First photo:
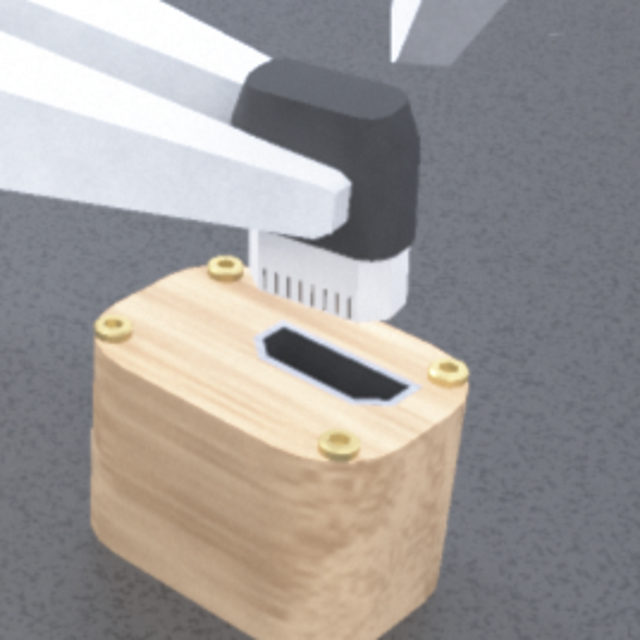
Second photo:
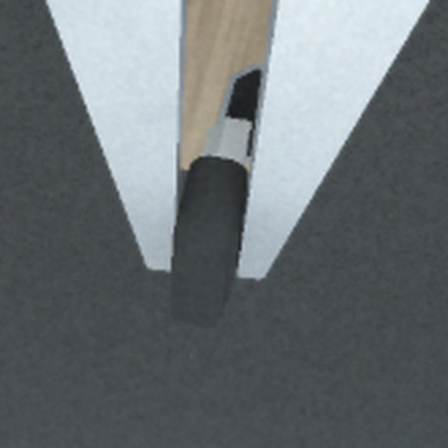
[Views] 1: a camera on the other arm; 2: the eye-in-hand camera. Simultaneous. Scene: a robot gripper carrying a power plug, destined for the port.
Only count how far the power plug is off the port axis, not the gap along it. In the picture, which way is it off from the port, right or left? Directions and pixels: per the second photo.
left
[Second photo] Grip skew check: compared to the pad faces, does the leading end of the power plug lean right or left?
Right
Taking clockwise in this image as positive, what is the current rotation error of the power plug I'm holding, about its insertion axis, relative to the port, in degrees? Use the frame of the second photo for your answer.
-8°
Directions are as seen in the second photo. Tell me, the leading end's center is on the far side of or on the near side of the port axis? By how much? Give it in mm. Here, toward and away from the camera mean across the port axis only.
0.6 mm to the near side
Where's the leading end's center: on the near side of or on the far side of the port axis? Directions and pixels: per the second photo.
Near side
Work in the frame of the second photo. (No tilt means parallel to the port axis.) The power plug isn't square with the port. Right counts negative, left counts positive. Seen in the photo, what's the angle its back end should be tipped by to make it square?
-6°
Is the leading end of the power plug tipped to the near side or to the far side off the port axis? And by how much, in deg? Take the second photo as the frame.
1° to the far side
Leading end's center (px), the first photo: (320, 293)
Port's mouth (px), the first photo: (328, 366)
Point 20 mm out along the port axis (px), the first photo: (341, 241)
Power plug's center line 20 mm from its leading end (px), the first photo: (323, 165)
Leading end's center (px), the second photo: (226, 160)
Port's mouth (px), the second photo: (247, 113)
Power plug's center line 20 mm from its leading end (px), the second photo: (207, 241)
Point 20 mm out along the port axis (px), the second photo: (241, 192)
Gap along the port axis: 13.2 mm
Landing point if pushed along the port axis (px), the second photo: (230, 109)
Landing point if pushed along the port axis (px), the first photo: (312, 375)
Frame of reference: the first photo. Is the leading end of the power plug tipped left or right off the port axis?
Right
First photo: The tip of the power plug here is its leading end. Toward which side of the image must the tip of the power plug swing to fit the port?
Left
